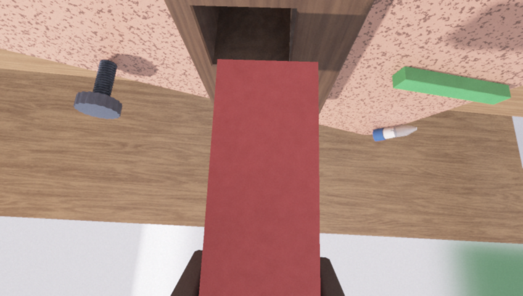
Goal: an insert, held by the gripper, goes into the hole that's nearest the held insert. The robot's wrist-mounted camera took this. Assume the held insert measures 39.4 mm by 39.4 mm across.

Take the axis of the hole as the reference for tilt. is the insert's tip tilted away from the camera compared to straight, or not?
no

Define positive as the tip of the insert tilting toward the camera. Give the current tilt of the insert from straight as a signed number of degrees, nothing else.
3

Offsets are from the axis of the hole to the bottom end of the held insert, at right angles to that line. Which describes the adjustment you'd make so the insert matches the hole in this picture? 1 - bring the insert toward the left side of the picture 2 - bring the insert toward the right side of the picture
1

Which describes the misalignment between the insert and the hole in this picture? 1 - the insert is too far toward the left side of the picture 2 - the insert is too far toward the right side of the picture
2
